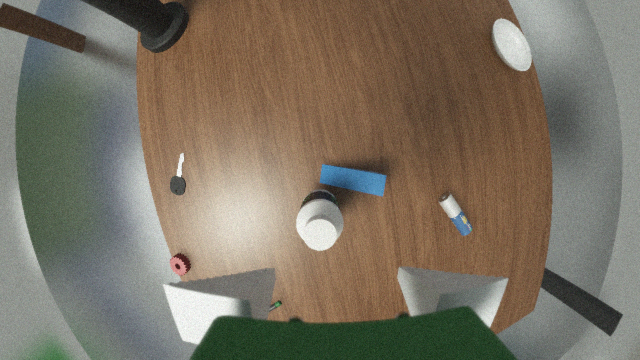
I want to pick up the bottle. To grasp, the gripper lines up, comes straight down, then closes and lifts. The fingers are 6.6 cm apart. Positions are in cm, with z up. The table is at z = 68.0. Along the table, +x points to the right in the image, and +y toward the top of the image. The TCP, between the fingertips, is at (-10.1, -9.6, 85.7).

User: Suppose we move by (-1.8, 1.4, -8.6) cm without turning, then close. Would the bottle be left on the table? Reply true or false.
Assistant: true

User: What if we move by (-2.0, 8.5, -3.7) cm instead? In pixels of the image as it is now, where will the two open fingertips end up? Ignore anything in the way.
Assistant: (253, 119) and (356, 119)

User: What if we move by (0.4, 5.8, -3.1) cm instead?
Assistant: (288, 160) and (395, 162)

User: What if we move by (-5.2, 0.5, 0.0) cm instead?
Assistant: (188, 258) and (301, 268)

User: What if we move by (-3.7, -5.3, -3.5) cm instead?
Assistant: (241, 306) and (326, 311)

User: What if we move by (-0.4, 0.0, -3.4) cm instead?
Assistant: (278, 248) and (376, 248)

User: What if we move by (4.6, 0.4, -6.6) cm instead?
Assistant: (348, 228) and (424, 225)

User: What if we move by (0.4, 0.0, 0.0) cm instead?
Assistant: (283, 274) and (405, 271)

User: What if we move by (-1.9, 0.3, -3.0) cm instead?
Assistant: (254, 245) and (355, 247)
